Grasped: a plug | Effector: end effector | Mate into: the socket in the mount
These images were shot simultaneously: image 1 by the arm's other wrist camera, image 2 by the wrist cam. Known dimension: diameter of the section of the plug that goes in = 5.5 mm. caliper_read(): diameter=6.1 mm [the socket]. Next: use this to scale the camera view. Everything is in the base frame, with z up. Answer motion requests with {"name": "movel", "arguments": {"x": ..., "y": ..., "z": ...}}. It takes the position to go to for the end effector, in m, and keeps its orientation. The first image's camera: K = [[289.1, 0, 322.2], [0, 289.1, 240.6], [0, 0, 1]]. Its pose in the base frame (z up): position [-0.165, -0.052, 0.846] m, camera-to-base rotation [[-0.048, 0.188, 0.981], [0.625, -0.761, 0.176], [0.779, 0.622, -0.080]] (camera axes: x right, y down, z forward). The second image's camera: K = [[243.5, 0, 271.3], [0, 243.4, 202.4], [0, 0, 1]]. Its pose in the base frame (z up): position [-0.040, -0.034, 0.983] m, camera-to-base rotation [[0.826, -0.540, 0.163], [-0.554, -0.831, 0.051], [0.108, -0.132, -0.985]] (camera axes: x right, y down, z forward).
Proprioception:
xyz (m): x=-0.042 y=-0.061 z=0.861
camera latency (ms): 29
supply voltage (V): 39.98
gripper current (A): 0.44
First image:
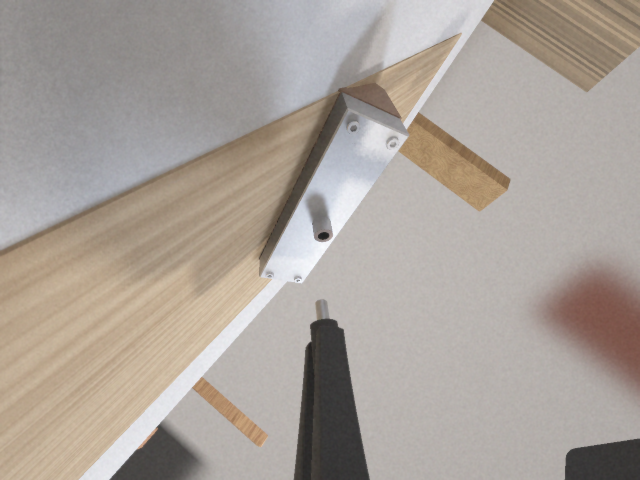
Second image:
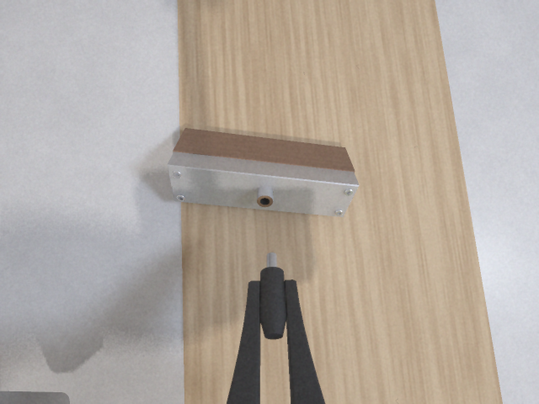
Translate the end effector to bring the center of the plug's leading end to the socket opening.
{"name": "movel", "arguments": {"x": -0.027, "y": -0.034, "z": 0.842}}
